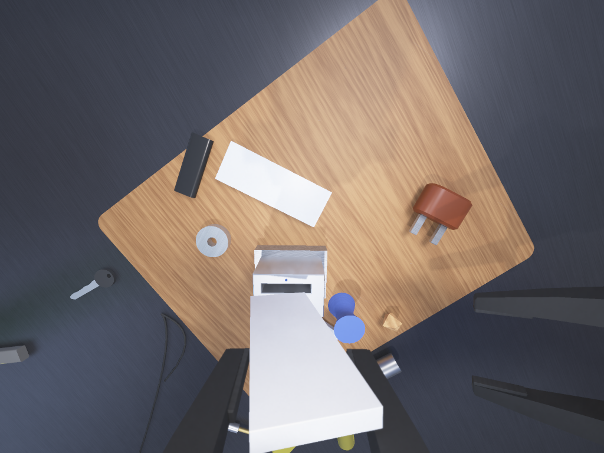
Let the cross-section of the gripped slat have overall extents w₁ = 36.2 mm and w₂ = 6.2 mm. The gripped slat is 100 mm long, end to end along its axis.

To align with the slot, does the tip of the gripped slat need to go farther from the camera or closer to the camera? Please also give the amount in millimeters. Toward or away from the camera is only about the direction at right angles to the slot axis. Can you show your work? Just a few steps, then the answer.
Leading end at (278, 298), slot at (286, 288)
Gap along the axis ≈ 20.9 mm
Pushed straight in, it lands at (280, 284)
Its miss has a component of 3.0 px closer to the camera
Scale that way ≈ 1.23 px/mm
Offset = 3.0 / 1.23 = 2.4 mm
Answer: 2.4 mm farther
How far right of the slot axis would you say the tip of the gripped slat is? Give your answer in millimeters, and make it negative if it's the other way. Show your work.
Leading end at (278, 298), slot at (286, 288)
Gap along the axis ≈ 20.9 mm
Pushed straight in, it lands at (280, 284)
Its miss has a component of 6.1 px left
Scale that way ≈ 1.33 px/mm
Offset = 6.1 / 1.33 = 4.6 mm
Answer: -4.6
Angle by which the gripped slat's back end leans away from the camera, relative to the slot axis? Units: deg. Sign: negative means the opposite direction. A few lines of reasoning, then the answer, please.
Leading end at (278, 298)
50 mm back along its center line: (290, 335)
If it were straight, that would be at (268, 351)
The difference has a component of 16.6 px closer to the camera
At about 1.9 px/mm, that's 16.6 / 1.9 = 8.7 mm
Its back end leans asin(8.7 / 50) = 10° that way, so its leading end points farther from the camera
Answer: -10
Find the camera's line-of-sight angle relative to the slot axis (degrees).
26
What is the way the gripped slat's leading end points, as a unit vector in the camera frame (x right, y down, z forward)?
[-0.21, -0.05, 0.98]
